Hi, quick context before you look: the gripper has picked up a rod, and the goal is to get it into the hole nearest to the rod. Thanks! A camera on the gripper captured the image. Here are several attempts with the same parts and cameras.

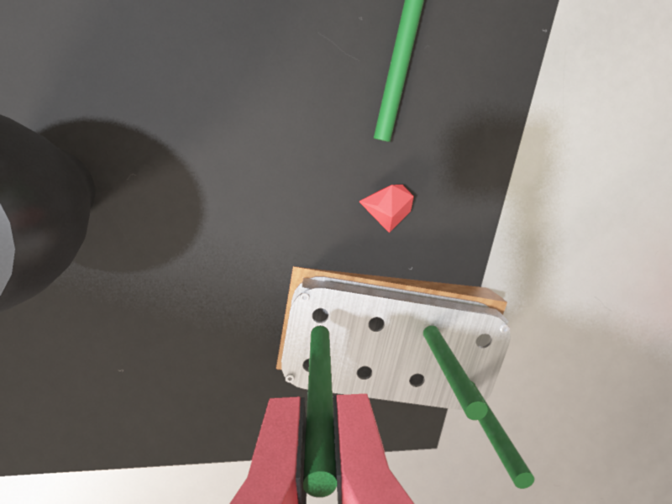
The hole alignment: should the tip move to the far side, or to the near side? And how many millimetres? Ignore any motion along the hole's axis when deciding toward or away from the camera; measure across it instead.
3.5 mm to the far side
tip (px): (320, 333)
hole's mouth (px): (320, 315)
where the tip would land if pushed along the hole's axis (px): (320, 308)

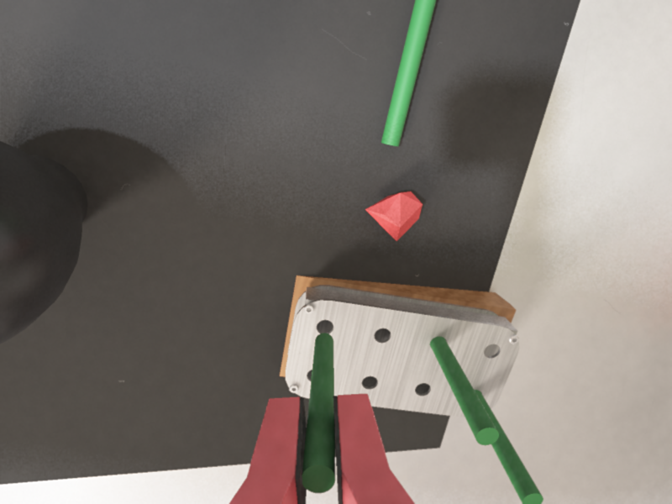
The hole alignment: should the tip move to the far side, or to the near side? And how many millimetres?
3.9 mm to the far side
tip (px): (324, 341)
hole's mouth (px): (325, 327)
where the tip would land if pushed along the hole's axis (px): (323, 320)

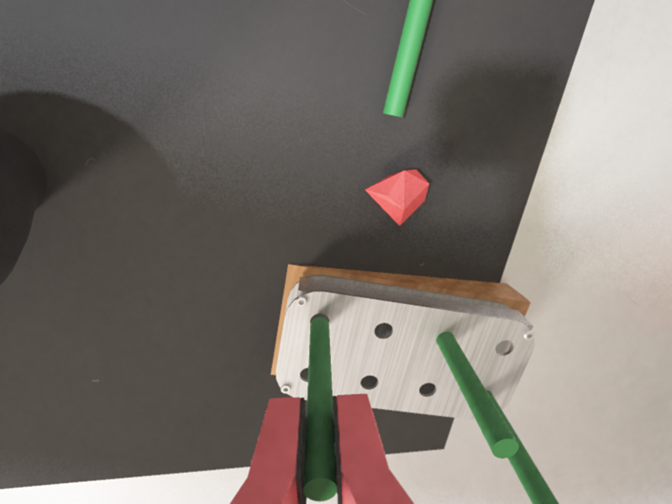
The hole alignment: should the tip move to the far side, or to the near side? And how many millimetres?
0.0 mm
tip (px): (319, 325)
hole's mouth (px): (319, 321)
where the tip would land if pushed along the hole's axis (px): (319, 321)

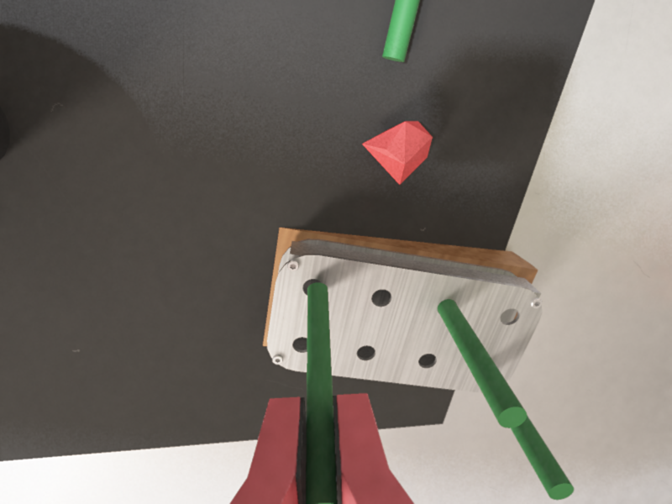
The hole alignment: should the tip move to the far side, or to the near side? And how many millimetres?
1.0 mm to the far side
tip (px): (317, 289)
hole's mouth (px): (313, 288)
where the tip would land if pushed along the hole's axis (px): (317, 285)

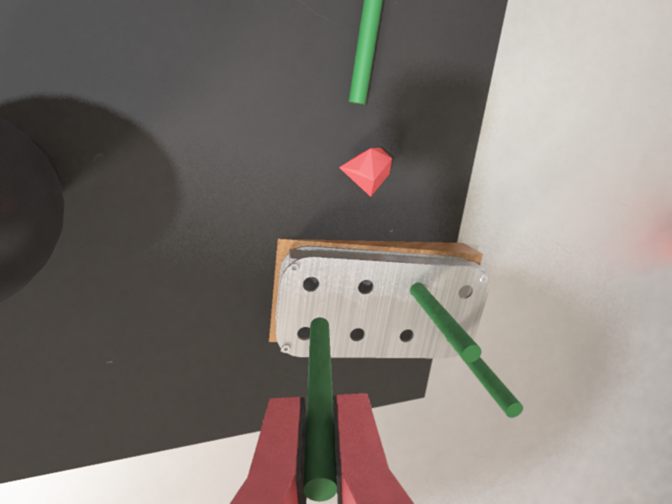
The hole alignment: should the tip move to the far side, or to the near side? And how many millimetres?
3.9 mm to the near side
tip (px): (319, 325)
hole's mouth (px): (311, 284)
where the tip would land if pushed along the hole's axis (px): (311, 291)

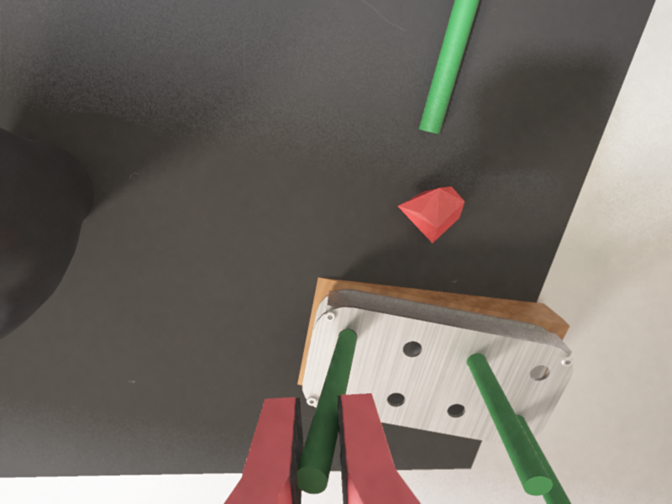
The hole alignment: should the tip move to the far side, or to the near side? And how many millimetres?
0.1 mm to the far side
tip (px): (347, 338)
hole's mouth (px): (347, 337)
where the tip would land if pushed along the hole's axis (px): (347, 337)
